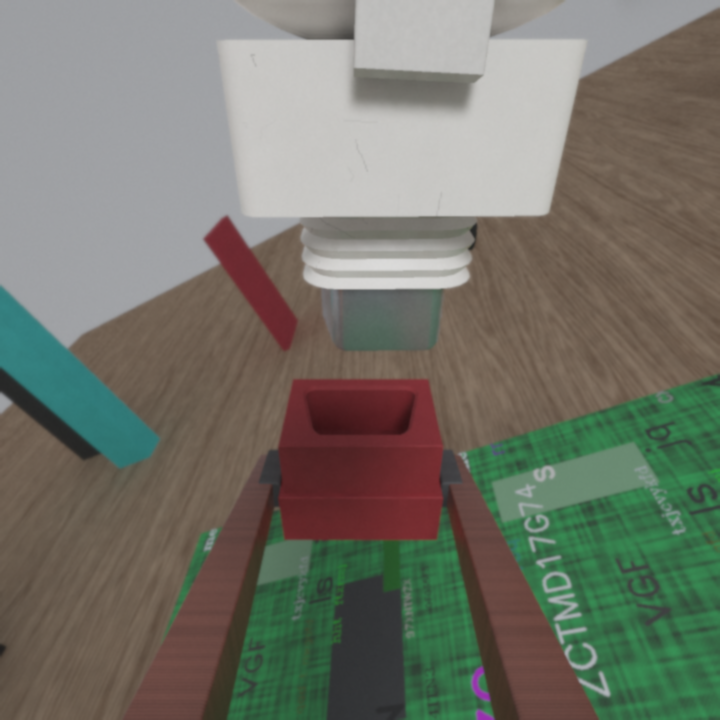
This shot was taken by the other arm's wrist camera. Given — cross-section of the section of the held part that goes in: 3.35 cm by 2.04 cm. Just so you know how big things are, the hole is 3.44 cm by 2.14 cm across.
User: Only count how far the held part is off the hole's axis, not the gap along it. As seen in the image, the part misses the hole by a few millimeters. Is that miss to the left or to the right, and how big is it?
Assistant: To the right, 6.2 mm
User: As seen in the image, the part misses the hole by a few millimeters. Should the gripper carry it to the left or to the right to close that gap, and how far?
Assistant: To the left, 6.2 mm
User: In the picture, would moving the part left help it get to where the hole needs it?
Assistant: Yes
